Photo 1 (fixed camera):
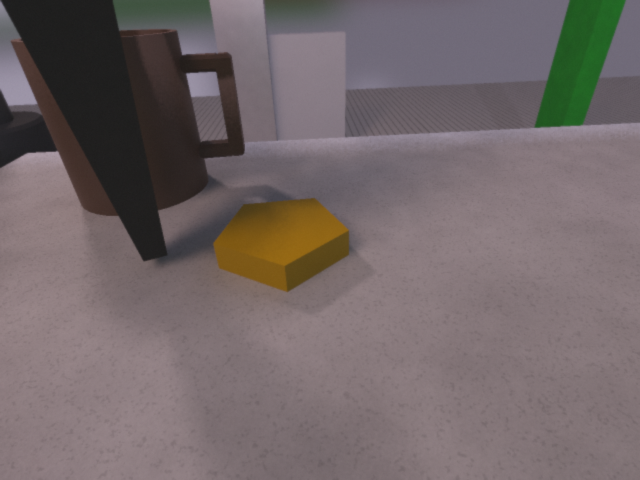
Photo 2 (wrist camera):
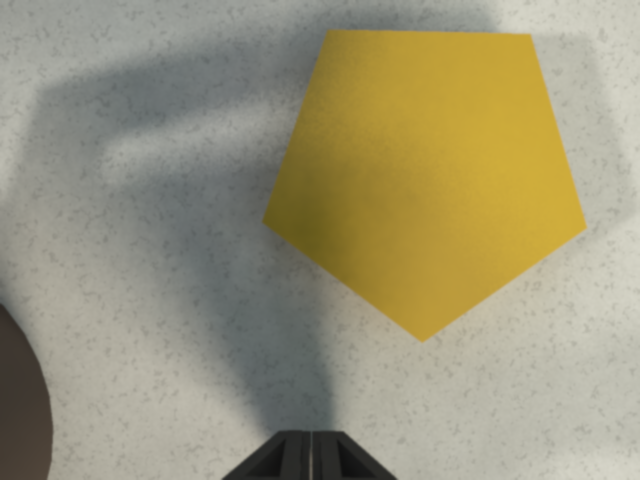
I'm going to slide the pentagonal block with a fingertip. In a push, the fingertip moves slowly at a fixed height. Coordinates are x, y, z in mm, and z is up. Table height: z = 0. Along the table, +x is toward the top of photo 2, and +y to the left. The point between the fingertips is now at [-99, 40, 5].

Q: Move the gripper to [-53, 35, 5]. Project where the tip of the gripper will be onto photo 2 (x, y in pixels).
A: [340, 224]

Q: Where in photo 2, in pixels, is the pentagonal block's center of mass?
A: [419, 175]

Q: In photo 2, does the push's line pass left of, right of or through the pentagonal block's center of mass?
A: Left of it

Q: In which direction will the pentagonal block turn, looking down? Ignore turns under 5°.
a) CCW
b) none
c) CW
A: c
